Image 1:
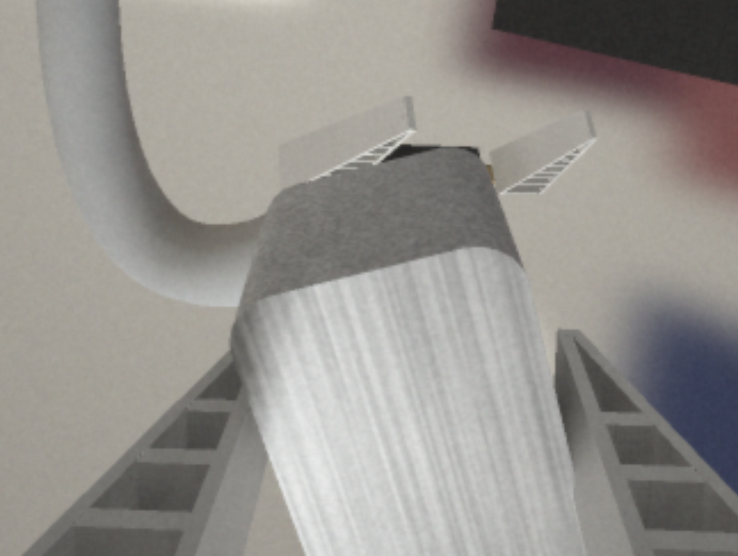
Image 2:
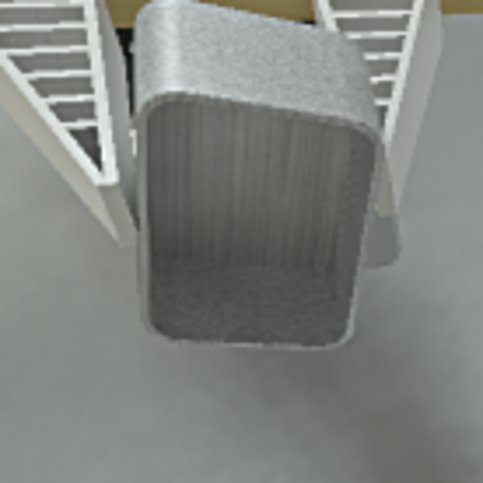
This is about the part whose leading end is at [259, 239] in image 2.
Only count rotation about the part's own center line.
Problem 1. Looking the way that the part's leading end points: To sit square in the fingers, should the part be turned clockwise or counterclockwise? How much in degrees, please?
clockwise, 14°

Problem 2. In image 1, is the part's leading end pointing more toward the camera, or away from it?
away

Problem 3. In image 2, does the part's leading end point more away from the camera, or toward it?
toward

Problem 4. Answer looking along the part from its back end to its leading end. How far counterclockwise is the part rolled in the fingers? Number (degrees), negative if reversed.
14

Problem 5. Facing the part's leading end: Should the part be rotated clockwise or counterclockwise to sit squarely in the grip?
counterclockwise

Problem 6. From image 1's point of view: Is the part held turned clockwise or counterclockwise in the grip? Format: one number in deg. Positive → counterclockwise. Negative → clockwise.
14
